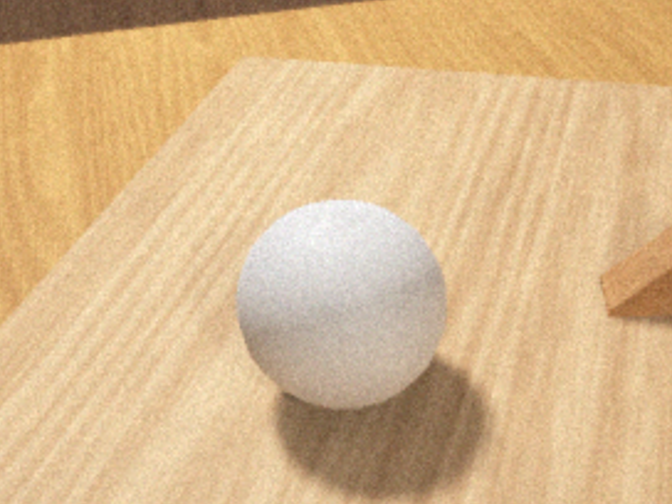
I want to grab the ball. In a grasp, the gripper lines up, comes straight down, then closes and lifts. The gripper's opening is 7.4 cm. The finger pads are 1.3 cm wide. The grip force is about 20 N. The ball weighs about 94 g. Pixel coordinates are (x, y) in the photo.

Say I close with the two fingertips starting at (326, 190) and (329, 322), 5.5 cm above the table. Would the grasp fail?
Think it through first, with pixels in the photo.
Way in: clear.
The fingers overlap it by 1.2 cm from their tips.
They meet a corner or a slope.
That's too steep for friction to hold.
Answer: Yes.
